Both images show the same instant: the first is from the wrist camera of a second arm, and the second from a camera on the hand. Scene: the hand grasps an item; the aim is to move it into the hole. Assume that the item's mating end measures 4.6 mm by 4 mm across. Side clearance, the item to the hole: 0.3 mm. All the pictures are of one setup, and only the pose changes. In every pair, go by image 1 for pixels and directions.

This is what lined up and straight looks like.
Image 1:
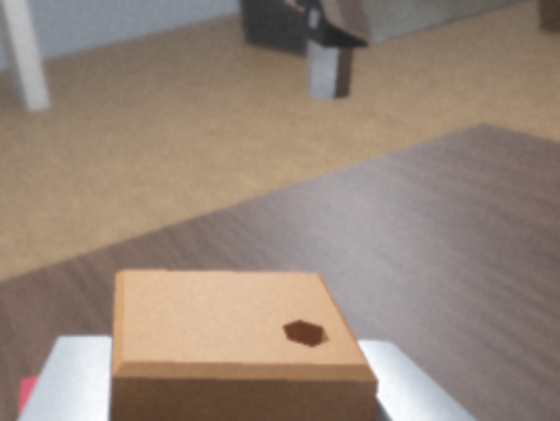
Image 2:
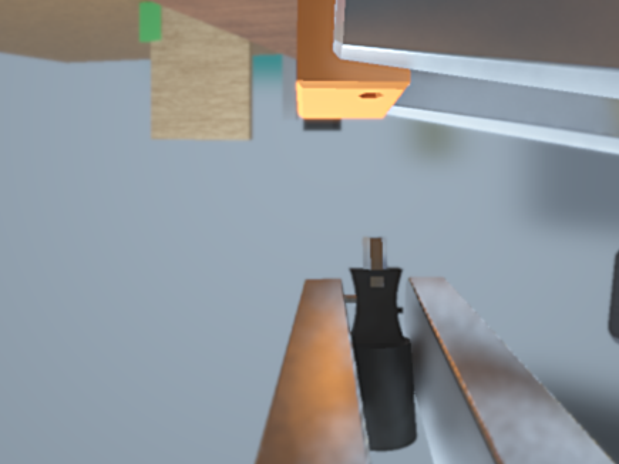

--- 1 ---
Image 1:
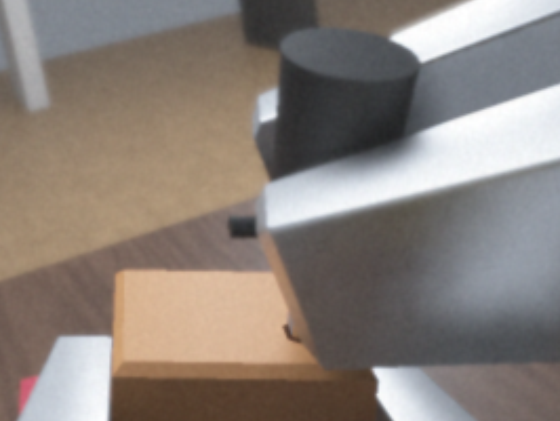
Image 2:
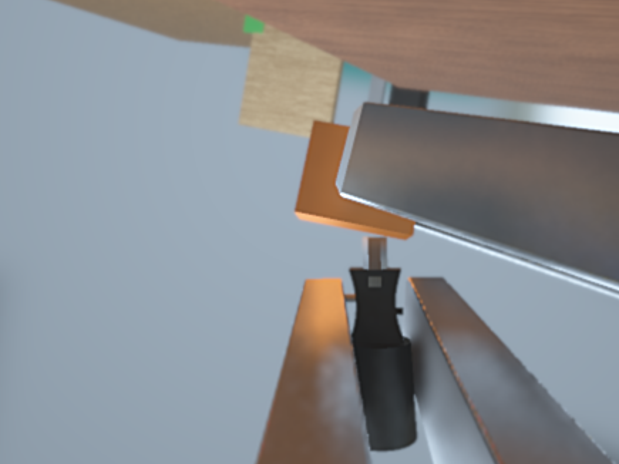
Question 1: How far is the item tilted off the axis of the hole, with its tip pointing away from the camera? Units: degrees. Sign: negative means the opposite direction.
11
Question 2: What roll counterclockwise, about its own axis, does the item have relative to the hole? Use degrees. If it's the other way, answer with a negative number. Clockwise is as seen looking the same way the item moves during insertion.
2
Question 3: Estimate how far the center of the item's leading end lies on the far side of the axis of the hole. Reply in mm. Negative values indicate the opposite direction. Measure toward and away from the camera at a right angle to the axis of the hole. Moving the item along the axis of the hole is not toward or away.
-0.1
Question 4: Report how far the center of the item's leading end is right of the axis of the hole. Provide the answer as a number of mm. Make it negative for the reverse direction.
0.1
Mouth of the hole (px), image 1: [305, 332]
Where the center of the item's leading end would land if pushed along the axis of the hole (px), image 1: [306, 333]

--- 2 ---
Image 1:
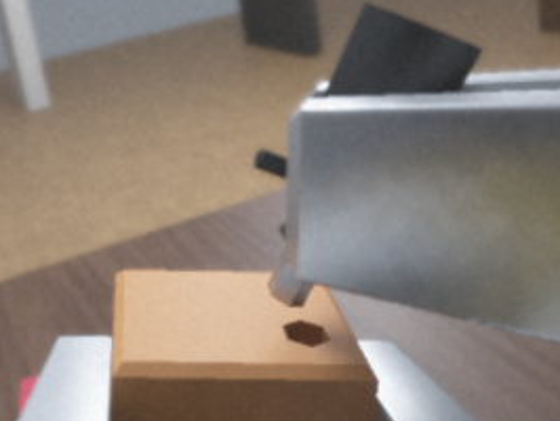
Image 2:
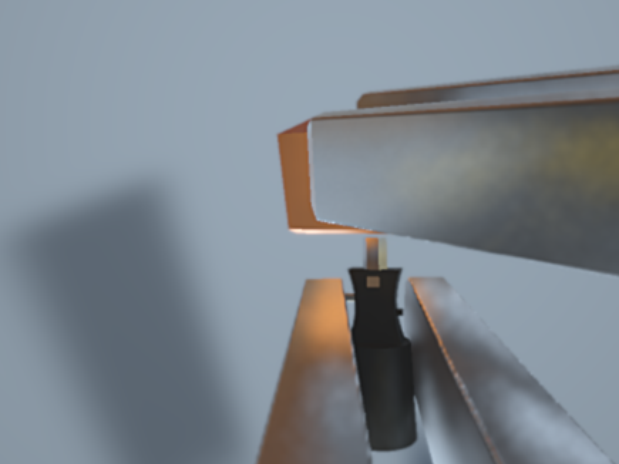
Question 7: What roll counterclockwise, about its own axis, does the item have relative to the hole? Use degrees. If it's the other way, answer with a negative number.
1
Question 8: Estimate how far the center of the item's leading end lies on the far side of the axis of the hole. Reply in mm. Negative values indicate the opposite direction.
0.6
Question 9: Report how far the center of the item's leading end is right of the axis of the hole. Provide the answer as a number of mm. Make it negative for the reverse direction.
-2.7
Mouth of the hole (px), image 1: [305, 332]
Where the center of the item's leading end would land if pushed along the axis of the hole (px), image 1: [281, 325]
